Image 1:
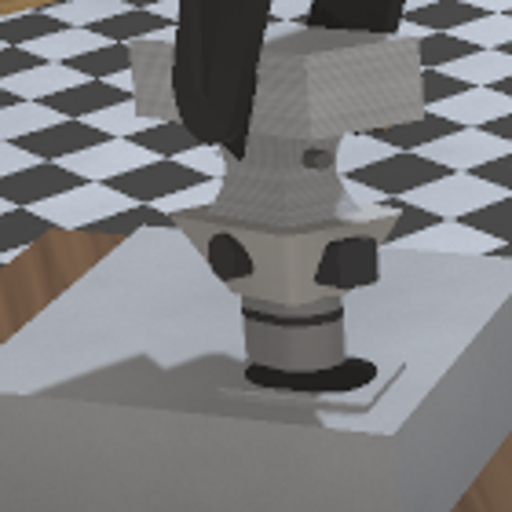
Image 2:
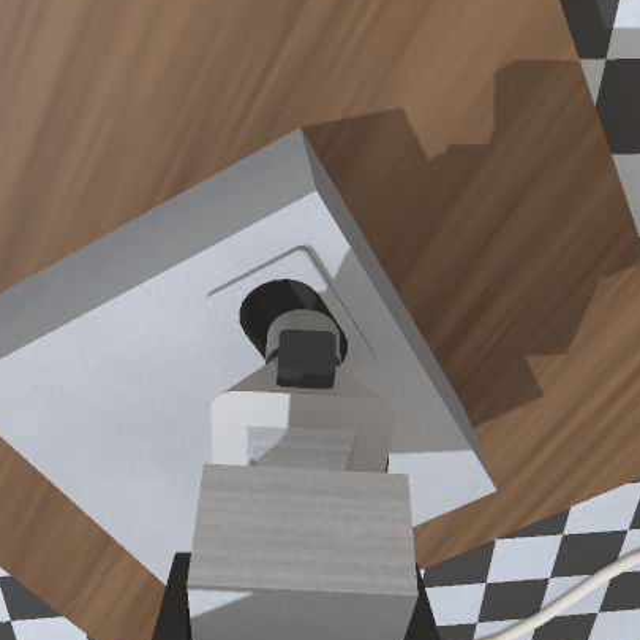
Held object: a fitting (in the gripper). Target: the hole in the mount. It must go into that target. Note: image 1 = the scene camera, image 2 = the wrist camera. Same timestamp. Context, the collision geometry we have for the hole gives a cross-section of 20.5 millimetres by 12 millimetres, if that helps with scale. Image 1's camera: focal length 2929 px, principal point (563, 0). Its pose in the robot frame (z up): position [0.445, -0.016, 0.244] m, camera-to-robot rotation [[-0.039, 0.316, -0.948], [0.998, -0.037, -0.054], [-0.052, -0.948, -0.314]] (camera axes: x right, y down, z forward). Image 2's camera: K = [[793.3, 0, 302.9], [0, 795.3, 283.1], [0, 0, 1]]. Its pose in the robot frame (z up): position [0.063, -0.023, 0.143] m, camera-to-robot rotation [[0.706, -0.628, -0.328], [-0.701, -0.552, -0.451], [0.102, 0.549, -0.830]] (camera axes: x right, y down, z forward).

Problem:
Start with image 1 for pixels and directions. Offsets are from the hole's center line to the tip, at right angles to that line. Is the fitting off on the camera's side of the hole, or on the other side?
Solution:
the other side
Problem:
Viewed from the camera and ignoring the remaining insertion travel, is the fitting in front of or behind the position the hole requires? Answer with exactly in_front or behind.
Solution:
behind
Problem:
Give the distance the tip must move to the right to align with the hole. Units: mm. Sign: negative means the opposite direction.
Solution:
2.2
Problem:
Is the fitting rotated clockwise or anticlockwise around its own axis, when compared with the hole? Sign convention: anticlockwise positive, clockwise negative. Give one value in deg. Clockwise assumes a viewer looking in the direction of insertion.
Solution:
-31.2
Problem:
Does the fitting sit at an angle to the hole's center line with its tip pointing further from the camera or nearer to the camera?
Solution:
Nearer
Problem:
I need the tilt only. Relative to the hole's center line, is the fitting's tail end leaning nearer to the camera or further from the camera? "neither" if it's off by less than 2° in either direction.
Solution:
Further
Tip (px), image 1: (296, 359)
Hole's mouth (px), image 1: (311, 372)
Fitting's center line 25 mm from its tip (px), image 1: (283, 208)
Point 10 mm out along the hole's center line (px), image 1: (306, 316)
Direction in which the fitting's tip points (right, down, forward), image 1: [0.07, 0.99, 0.11]
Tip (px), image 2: (302, 350)
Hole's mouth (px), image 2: (294, 332)
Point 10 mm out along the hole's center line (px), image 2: (300, 372)
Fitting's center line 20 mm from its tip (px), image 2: (298, 453)
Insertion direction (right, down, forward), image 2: [-0.10, -0.55, 0.83]
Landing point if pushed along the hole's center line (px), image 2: (301, 343)
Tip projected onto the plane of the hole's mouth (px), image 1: (297, 370)
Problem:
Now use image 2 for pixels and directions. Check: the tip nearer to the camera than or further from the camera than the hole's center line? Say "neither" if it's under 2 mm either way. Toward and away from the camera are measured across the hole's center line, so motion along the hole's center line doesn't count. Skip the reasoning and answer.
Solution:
Further
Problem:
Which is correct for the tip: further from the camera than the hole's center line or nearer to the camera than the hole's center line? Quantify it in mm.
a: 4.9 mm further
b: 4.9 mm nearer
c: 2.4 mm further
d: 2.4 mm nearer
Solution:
c
